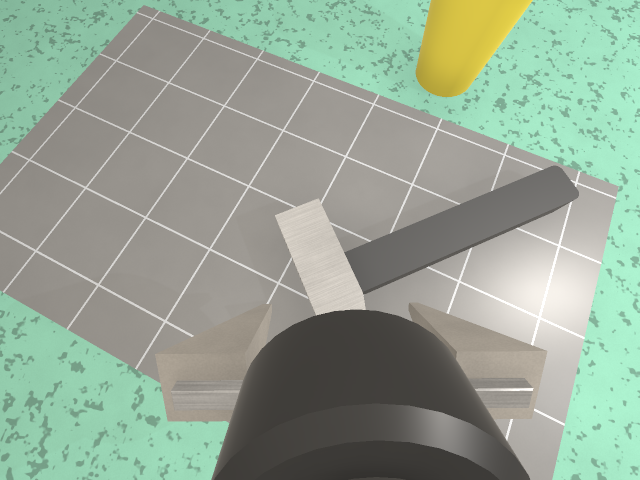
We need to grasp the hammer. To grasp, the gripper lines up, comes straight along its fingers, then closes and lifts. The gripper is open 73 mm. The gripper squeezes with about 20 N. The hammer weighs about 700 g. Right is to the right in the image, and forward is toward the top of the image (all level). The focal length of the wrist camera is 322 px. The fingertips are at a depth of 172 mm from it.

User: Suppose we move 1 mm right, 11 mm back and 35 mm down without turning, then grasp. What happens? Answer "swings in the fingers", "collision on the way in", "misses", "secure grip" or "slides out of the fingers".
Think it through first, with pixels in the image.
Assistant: Open fingertips: (280, 331) and (397, 330)
Their height above the table: 7 mm
Way in: clear.
The fingers overlap it by 29 mm from their tips.
Width at the pads: 24 mm
Once gripped, the pads press on it about 15° from head-on.
Weight: about 700 g
Center of mass: (337, 274)
That's more twist than the pads can resist.
Answer: swings in the fingers

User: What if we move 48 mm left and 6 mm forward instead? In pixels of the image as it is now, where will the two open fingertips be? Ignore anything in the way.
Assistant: (183, 296) and (317, 295)
